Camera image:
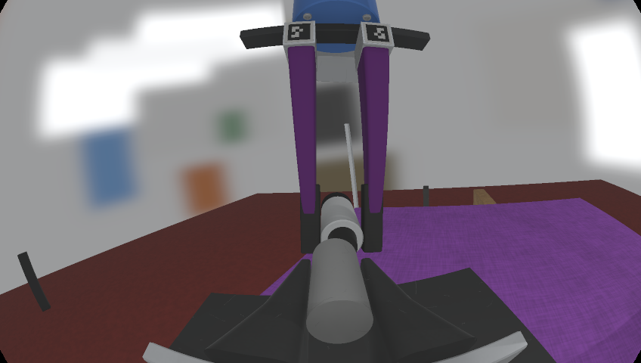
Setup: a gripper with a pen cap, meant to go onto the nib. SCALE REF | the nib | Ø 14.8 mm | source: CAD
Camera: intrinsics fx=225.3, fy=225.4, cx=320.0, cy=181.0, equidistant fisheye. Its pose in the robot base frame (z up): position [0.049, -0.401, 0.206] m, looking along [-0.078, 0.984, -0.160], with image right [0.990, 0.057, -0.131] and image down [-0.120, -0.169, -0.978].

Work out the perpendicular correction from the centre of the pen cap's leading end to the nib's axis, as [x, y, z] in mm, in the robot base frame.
[4.5, 0.2, -1.4]
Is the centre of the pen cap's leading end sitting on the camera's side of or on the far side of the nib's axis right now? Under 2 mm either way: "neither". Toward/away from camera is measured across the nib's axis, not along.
neither
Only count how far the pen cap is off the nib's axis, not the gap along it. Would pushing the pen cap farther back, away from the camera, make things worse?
No
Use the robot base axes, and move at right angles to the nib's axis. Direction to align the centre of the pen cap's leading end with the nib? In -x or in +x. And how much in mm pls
+x, 4 mm
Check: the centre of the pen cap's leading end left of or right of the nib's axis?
left
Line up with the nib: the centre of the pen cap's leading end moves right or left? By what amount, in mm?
right, 4 mm
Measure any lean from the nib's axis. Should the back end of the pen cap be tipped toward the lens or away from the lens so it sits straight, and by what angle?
Away from the lens, 2°
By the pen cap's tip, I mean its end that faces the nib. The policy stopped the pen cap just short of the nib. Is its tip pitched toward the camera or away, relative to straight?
Its tip is pitched away from the camera.
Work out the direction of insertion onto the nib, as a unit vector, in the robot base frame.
[-0.04, 1.00, 0.05]
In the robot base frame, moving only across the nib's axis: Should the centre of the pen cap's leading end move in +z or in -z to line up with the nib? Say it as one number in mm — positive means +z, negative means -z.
-1
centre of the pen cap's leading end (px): (334, 257)
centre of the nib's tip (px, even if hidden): (344, 254)
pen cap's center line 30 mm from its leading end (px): (338, 304)
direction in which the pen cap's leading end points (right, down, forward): [0.02, -0.18, 0.98]
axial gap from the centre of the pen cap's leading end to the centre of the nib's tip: 4 mm
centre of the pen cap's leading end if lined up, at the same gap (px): (345, 259)
